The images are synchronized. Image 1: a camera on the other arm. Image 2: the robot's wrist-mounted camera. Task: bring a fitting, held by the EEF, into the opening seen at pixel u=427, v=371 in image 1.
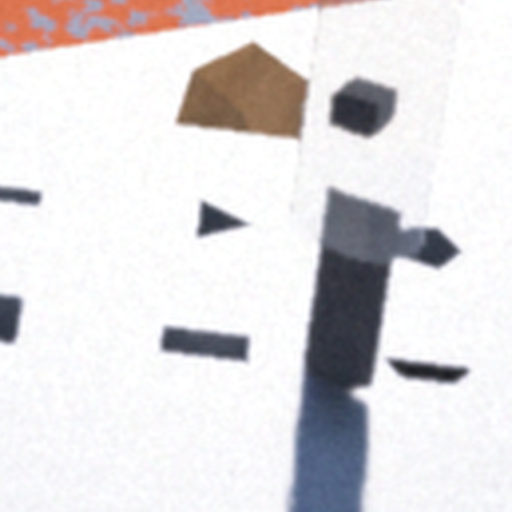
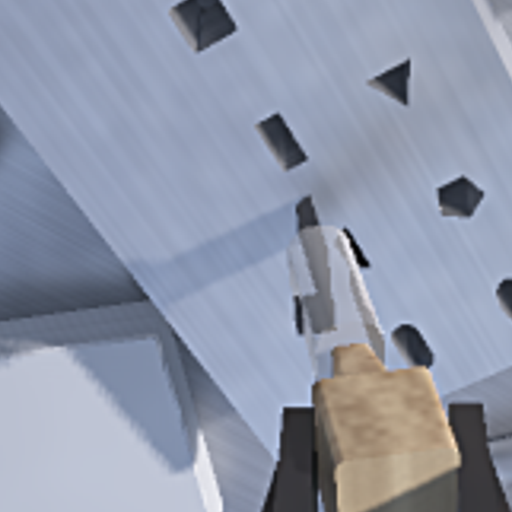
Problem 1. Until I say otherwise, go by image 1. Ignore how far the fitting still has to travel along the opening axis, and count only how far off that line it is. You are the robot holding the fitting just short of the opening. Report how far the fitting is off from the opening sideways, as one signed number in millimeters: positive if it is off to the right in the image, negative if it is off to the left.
-8.5 mm

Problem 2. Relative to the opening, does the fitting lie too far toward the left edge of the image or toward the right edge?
It lies too far toward the left edge.

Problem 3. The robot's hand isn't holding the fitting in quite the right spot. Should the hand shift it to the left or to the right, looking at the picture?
It should shift it to the right.

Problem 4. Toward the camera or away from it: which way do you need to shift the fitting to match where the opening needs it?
Away

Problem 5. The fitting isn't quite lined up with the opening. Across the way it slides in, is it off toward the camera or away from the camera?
toward

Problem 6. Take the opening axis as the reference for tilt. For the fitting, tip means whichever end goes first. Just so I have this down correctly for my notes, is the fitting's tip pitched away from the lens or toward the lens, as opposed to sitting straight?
Toward

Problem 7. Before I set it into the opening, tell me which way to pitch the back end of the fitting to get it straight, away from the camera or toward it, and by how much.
Toward the camera by 10°

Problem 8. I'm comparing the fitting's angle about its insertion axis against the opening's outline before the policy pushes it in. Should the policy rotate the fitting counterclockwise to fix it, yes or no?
Yes.

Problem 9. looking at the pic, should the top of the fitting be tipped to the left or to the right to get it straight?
right

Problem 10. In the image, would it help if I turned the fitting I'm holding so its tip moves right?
No
